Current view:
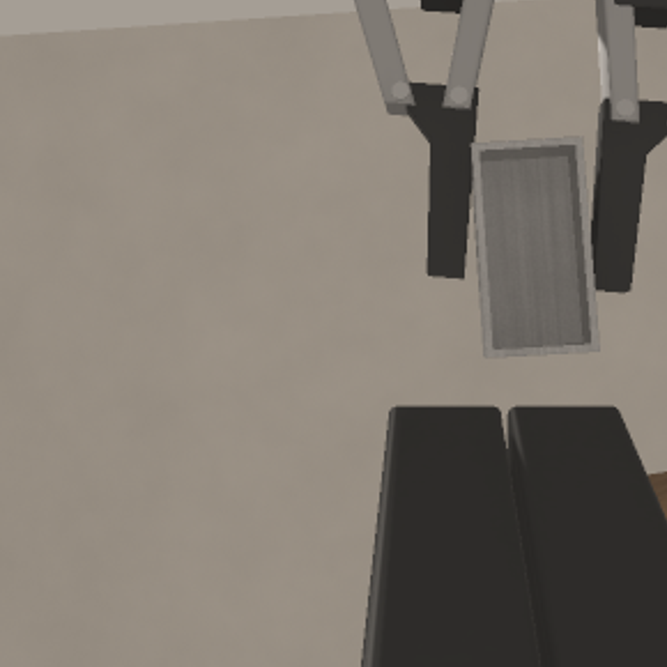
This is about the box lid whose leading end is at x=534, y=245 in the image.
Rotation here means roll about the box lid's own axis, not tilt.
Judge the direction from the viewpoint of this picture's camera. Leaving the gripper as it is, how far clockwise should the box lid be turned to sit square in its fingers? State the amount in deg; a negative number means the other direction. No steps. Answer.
+8
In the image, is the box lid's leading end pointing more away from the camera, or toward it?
Toward
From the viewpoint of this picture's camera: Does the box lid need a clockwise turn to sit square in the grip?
Yes
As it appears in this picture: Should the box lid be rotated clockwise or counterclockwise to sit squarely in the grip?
Clockwise
